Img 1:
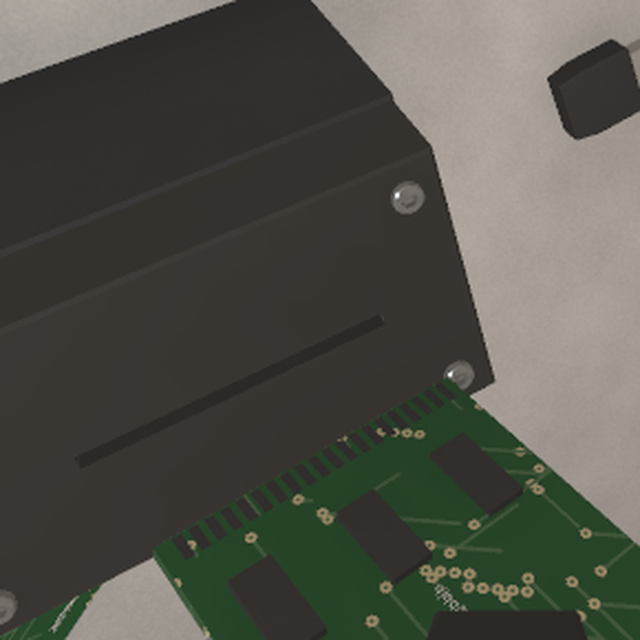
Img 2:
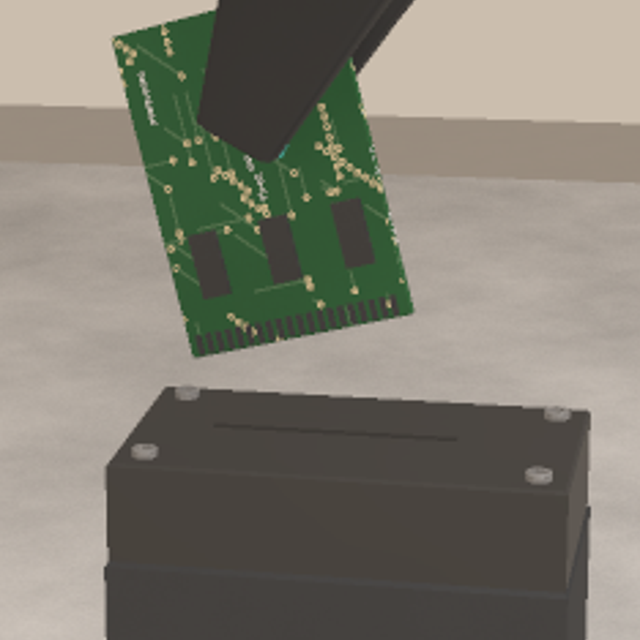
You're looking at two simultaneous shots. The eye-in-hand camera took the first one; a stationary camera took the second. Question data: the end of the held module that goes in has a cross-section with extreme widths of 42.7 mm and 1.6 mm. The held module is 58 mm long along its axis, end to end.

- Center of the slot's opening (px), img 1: [237, 387]
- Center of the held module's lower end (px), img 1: [314, 457]
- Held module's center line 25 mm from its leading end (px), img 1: [437, 595]
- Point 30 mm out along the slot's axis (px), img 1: [290, 549]
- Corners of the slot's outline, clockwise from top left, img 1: [74, 457], [381, 313], [385, 324], [80, 469]
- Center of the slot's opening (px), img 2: [334, 432]
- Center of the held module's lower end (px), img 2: [302, 336]
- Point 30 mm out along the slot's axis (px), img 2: [334, 266]
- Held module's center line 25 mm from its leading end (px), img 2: [266, 196]
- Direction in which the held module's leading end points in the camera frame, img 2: [0.25, 0.96, 0.10]
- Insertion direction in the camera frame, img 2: [0.01, 0.95, 0.31]
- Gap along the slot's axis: 16.6 mm
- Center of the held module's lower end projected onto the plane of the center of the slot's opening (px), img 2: [302, 426]
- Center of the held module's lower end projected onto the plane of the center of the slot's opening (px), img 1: [283, 378]
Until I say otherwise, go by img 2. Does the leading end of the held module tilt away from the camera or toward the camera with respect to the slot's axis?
Toward
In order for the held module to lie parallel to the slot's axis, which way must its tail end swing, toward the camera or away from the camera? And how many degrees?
Toward, 11°
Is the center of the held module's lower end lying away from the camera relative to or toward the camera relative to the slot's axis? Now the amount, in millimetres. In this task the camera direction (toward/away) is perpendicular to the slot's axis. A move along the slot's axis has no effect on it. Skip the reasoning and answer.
Away, 2.9 mm
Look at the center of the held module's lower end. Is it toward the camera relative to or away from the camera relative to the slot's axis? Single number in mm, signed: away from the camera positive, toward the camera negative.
+2.9
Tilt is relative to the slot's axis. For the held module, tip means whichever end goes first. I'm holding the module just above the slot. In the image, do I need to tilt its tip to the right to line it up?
No
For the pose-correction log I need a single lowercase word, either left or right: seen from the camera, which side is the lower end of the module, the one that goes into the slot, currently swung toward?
right
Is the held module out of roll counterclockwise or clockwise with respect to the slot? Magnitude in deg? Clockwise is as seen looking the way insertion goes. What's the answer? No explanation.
Clockwise, 13°
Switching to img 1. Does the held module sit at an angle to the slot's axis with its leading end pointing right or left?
Left
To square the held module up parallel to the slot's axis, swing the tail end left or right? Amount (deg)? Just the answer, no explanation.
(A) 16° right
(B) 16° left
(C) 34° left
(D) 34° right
B
